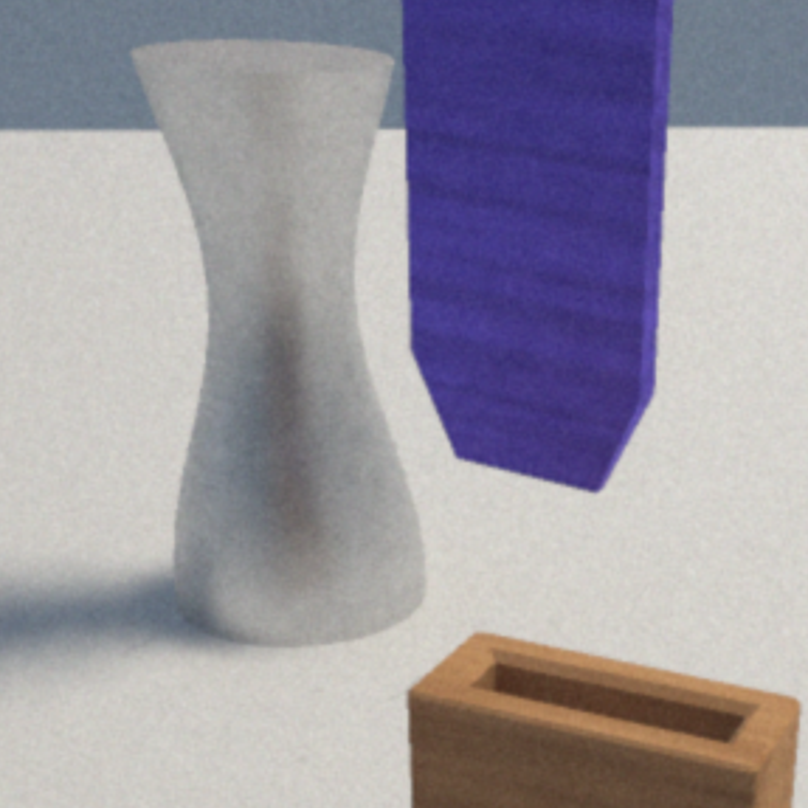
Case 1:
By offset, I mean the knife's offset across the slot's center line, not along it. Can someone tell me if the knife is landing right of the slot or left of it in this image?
It's landing left of it.
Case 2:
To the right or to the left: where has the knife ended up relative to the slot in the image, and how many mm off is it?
To the left, 6.3 mm
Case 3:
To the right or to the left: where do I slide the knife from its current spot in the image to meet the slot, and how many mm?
To the right, 6.3 mm
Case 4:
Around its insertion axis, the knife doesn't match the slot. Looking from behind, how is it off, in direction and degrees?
Clockwise by 8°
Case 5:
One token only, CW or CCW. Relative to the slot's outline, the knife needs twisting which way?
CCW
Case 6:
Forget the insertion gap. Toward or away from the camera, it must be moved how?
Away from the camera
